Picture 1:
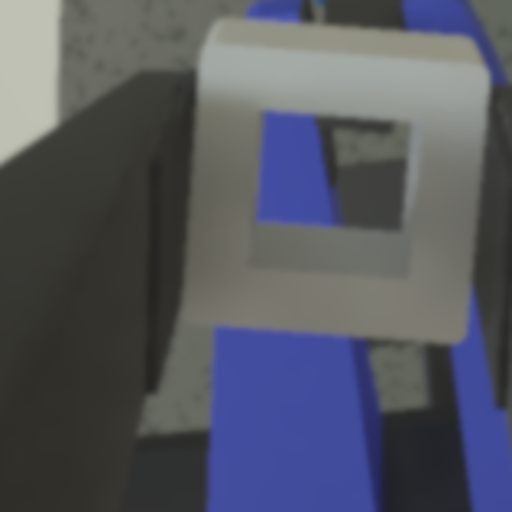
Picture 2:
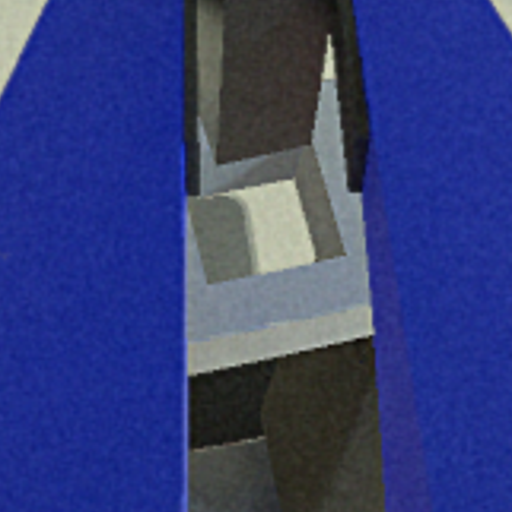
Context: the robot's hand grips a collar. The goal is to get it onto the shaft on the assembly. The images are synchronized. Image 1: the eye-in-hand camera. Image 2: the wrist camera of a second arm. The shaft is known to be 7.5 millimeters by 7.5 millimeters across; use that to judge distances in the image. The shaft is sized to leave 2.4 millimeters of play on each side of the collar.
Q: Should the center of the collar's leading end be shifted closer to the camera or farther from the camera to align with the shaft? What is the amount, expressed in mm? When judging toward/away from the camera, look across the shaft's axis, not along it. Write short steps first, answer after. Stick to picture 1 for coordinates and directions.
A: Leading end at (335, 155), shaft at (357, 93)
Gap along the axis ≈ 15.3 mm
Pushed straight on, it lands at (338, 89)
Its miss has a component of 3.2 px closer to the camera
Scale that way ≈ 10.09 px/mm
Offset = 3.2 / 10.09 = 0.3 mm
Answer: farther, 0.3 mm

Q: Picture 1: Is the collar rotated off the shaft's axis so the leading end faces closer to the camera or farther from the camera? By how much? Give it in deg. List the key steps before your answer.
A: If it were straight, the collar would be seen about 23° from end-on
It's seen about 15° from end-on
Its tail end leans 23 - 15 = 8° closer to the camera, so its leading end points farther from the camera
Answer: farther, 8°

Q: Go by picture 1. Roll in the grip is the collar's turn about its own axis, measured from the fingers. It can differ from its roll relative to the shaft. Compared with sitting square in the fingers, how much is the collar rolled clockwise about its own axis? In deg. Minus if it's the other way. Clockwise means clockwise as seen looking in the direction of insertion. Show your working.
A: Across its leading end, its midline runs from (204, 144) to (465, 165)
Square in the fingers, that would run from (204, 150) to (465, 160)
So it's rolled about 2° clockwise
Answer: 2
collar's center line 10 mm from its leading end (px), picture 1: (334, 190)
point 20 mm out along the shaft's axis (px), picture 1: (355, 182)
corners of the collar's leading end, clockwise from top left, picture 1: (214, 16), (477, 37), (454, 291), (195, 271)
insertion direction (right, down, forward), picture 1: [0.02, -0.24, 0.97]
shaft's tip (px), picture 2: (249, 115)
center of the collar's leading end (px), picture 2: (259, 205)
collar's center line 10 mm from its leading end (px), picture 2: (249, 244)
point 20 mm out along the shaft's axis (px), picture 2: (238, 237)
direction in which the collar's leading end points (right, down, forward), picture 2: [0.02, -0.53, -0.85]
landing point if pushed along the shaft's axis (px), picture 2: (271, 108)
